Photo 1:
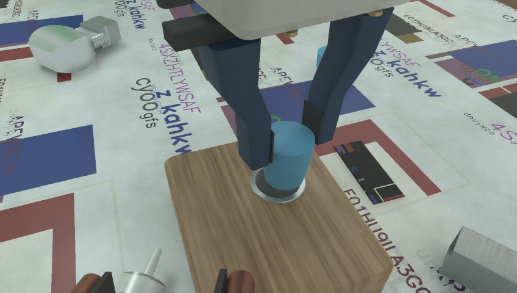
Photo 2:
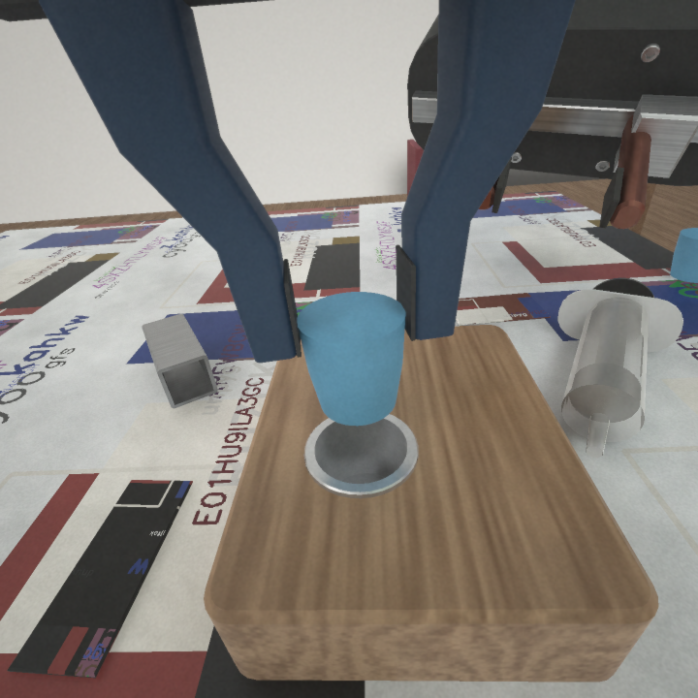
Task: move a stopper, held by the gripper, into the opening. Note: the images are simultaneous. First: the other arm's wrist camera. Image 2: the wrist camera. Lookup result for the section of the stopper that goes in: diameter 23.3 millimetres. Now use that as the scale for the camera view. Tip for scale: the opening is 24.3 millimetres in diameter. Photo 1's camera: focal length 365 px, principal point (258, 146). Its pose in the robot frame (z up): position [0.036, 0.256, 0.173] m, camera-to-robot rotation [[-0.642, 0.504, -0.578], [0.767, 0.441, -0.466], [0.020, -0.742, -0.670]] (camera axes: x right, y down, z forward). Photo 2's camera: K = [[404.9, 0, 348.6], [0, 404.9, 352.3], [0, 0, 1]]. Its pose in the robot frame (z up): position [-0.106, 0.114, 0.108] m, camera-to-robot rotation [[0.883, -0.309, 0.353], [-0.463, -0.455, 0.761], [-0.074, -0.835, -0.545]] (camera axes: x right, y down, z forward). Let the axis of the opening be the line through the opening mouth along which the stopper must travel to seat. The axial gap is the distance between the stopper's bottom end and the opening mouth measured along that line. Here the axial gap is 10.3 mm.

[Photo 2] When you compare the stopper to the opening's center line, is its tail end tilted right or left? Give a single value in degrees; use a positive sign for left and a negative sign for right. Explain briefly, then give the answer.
Lower end at (358, 399)
20 mm back along its center line: (352, 333)
If it were straight, that would be at (353, 333)
The difference has a component of 0.6 px left
At about 4.28 px/mm, that's 0.6 / 4.28 = 0.1 mm
Its tail end leans asin(0.1 / 20) = 0° that way
Answer: 0
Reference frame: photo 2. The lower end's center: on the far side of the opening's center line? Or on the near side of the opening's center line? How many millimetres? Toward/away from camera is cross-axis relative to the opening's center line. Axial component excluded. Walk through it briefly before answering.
Photo 2: lower end at (358, 399), opening at (360, 445)
Photo 1: lower end at (284, 175), opening at (277, 180)
Let g be the gap along the axis, d the offset away from photo 2's camera, and s the offset to the right in photo 2
s ≈ 0.4 mm
In photo 2 it looks 11.8 mm out along the axis: 0.69 g + 0.72 d = 11.8
In photo 1 it looks 2.8 mm out along the axis: 0.68 g - 0.63 d - 0.37 s = 2.8
Solving: g = 10.3 mm, d = 6.5 mm
Answer: 6.5 mm to the far side
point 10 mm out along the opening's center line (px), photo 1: (279, 167)
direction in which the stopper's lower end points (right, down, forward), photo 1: [-0.03, 0.74, 0.67]
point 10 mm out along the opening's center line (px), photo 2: (358, 417)
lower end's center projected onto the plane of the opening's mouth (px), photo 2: (360, 428)
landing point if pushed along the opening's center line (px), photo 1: (282, 189)
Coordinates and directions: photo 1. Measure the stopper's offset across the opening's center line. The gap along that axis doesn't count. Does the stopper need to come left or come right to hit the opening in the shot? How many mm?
Left, 3.0 mm
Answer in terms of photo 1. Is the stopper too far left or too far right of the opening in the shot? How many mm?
Right, 3.0 mm
